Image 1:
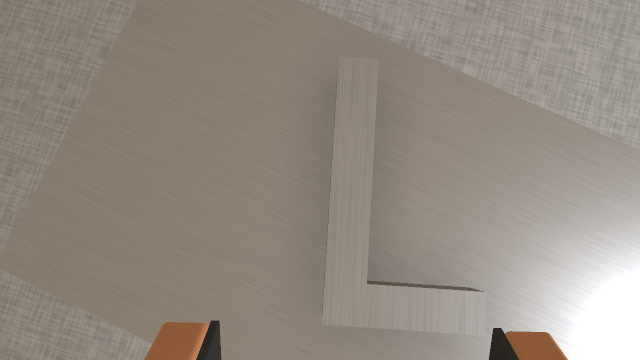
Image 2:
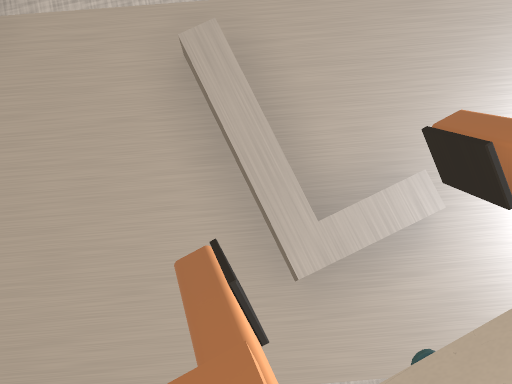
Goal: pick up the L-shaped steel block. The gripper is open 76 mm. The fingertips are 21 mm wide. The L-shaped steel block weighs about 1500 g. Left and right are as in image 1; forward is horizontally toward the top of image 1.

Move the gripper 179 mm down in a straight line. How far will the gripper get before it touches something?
About 152 mm
